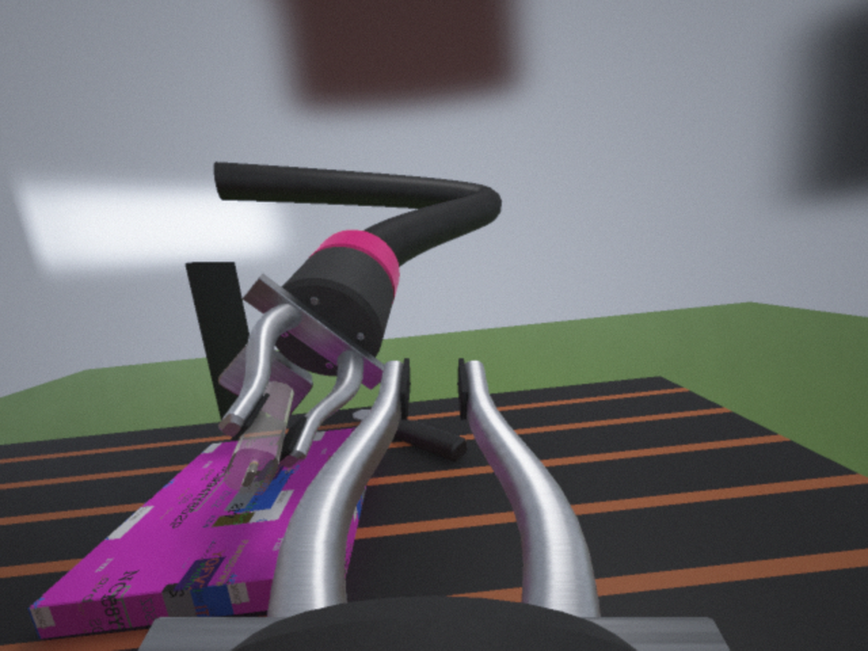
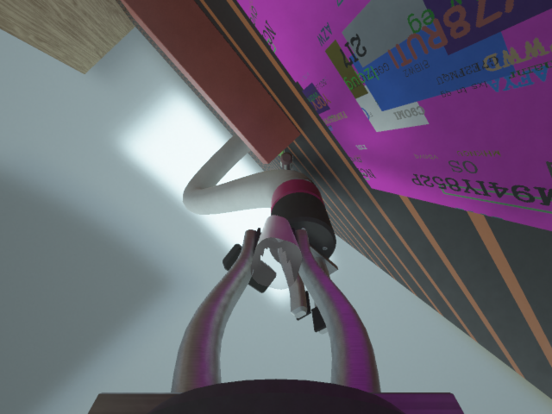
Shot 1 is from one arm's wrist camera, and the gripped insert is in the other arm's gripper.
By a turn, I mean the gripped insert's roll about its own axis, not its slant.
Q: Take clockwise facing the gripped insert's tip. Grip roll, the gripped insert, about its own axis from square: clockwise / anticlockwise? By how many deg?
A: Anticlockwise, 16°
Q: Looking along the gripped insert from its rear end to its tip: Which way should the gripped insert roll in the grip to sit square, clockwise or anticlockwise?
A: Anticlockwise
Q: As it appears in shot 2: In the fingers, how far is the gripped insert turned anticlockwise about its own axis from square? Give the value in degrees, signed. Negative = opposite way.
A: -16
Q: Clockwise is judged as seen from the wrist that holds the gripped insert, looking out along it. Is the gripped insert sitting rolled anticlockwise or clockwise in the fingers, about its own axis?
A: Clockwise
